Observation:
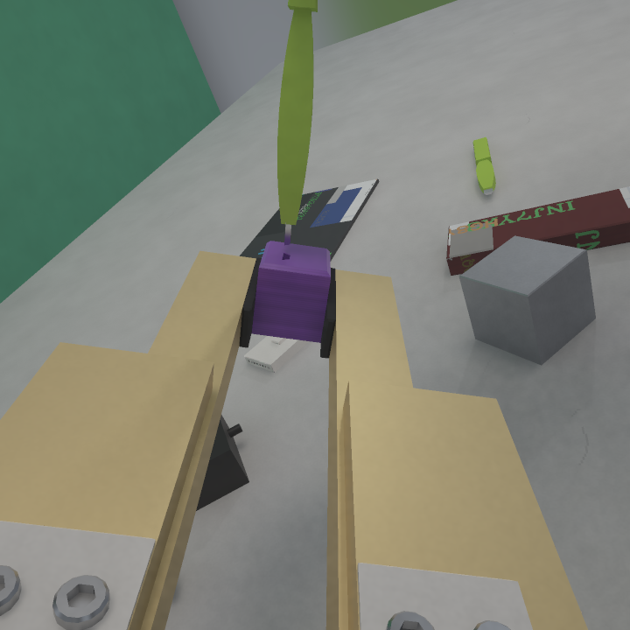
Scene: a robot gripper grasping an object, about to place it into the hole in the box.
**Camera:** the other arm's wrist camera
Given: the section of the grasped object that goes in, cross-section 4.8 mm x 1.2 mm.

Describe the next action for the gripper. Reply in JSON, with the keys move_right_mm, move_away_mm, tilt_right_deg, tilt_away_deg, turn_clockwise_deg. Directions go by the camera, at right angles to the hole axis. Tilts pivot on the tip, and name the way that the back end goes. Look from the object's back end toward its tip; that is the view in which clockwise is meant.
{"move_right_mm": 0.1, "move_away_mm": -4.7, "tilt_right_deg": 3, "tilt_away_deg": 0, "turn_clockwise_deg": 0}
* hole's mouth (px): (286, 256)
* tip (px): (287, 242)
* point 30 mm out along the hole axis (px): (304, 111)
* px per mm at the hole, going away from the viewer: 1.4
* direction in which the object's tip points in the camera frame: [-0.08, 0.92, 0.39]
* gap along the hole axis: 1.7 mm
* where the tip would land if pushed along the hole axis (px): (286, 250)
